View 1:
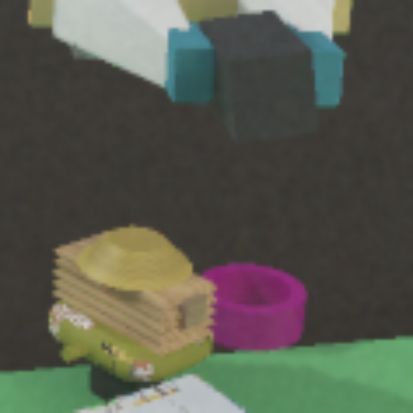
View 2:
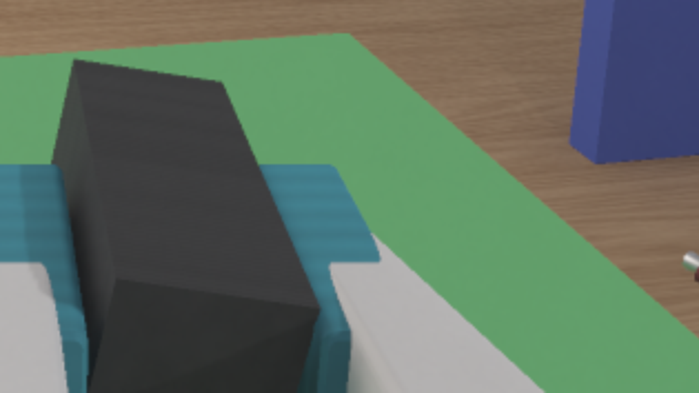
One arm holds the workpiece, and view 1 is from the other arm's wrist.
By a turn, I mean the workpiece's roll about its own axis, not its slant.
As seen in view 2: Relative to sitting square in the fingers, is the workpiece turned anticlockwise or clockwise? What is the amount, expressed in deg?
10 degrees clockwise
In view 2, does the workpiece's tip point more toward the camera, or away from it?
away
